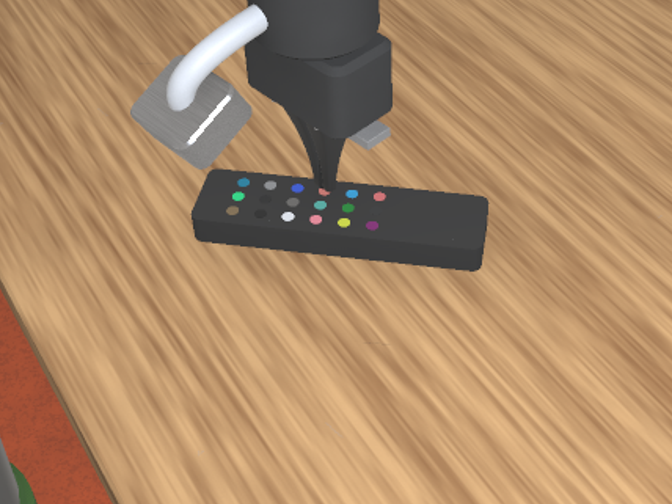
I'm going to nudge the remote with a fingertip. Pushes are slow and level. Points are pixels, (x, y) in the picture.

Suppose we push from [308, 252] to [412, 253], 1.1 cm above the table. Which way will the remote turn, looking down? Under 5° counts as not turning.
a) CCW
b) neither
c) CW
b
